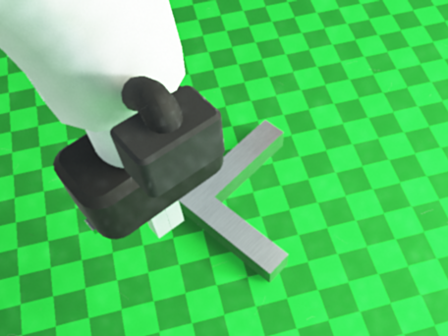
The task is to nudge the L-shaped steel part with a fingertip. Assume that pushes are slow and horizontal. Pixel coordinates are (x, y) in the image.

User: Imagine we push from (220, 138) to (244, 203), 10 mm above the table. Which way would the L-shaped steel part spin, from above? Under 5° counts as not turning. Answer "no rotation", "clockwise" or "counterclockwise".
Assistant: clockwise
